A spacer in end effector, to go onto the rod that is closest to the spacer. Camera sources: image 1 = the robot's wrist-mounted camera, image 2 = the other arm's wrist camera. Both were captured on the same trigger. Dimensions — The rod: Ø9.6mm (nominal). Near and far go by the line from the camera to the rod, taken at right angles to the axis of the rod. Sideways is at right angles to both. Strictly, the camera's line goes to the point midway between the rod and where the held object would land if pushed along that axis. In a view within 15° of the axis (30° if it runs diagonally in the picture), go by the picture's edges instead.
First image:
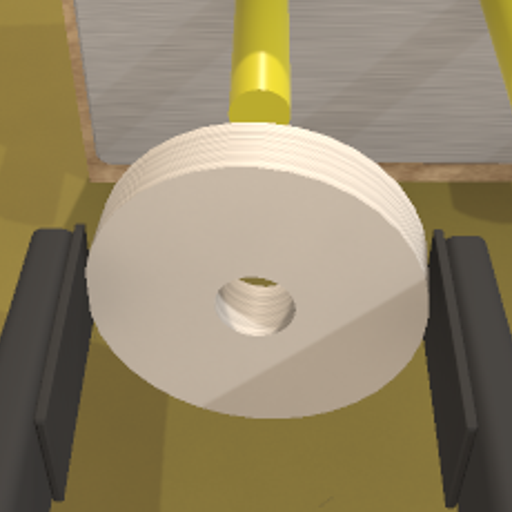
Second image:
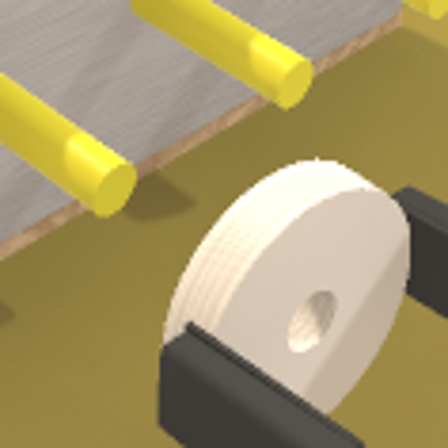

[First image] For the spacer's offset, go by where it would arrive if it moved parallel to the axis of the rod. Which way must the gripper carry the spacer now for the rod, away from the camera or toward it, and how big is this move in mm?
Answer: Away from the camera, 1.7 mm.
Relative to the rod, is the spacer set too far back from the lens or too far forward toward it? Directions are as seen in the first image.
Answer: Too far forward toward the lens, 1.7 mm.
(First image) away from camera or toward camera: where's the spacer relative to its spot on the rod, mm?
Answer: toward camera, 1.7 mm
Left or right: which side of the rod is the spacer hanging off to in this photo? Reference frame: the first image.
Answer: right
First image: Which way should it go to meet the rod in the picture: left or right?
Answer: Left
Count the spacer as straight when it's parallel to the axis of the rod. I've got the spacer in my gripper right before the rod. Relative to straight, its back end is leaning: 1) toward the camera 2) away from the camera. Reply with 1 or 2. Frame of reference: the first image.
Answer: 1
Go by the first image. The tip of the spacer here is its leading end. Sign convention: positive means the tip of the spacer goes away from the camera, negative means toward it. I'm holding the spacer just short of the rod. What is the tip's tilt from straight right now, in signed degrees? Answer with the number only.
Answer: 4
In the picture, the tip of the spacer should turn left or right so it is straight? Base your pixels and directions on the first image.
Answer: left
